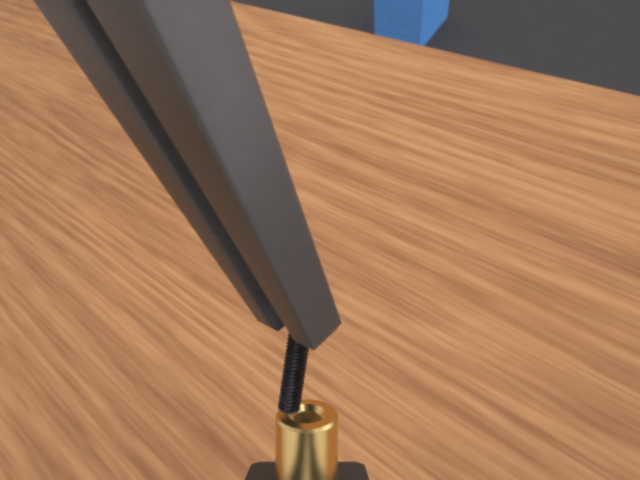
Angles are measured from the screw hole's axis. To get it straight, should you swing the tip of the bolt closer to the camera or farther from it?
closer
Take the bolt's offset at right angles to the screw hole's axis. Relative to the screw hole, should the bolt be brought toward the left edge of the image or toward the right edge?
It should be brought toward the right edge.
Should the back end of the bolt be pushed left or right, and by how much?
Left, 8°
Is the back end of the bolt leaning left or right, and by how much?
Right, 8°
